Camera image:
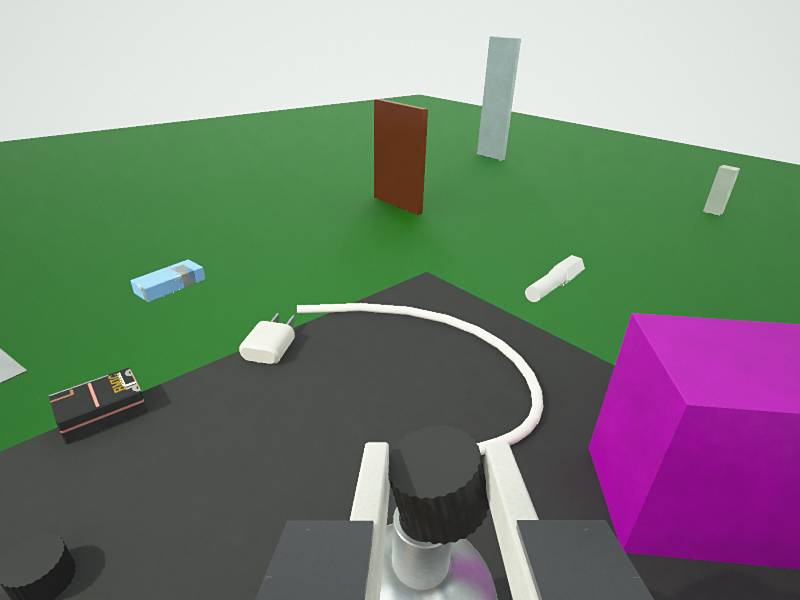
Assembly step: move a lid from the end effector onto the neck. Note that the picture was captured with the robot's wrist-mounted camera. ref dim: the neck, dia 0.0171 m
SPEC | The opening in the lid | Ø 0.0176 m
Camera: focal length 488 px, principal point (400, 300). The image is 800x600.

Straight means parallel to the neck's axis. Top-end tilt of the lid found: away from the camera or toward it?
The top end is tilted 2° away from the camera.
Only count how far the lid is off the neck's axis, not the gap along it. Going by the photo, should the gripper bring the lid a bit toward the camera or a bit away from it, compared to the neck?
A bit away from the camera, 4 mm.
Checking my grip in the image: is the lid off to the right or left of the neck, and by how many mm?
Right, 5 mm
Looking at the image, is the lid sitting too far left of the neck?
No
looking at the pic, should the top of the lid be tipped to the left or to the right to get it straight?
right
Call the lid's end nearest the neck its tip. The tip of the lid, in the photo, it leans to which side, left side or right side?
right
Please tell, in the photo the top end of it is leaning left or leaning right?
left
